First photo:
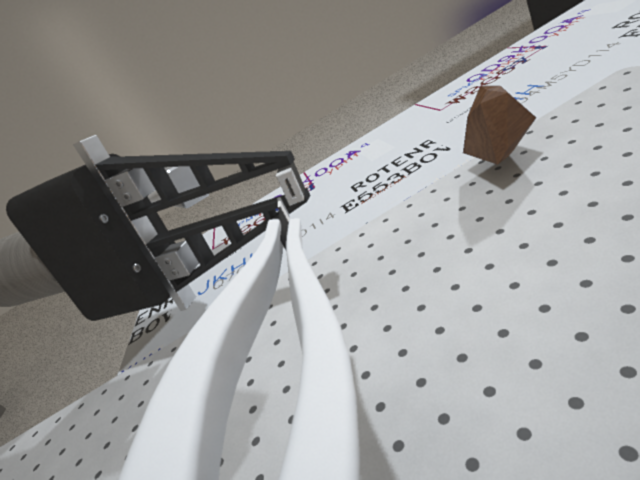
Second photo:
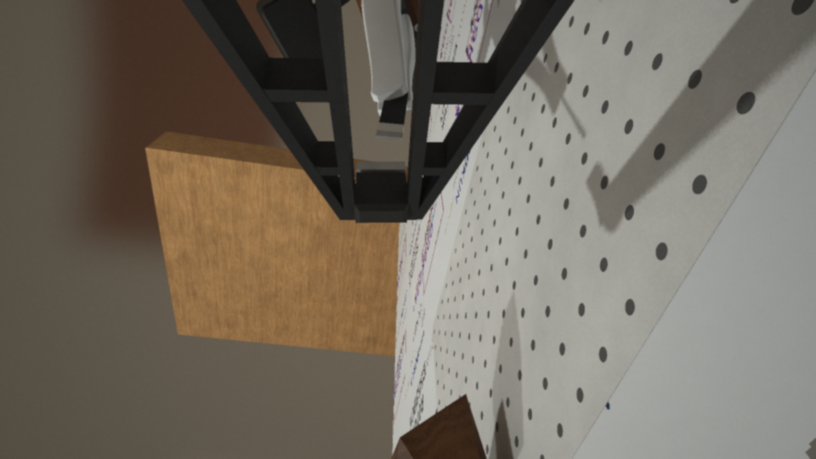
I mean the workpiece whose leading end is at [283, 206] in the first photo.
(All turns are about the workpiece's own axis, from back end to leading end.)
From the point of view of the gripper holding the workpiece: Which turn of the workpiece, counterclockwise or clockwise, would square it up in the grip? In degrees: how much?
21.0 deg clockwise
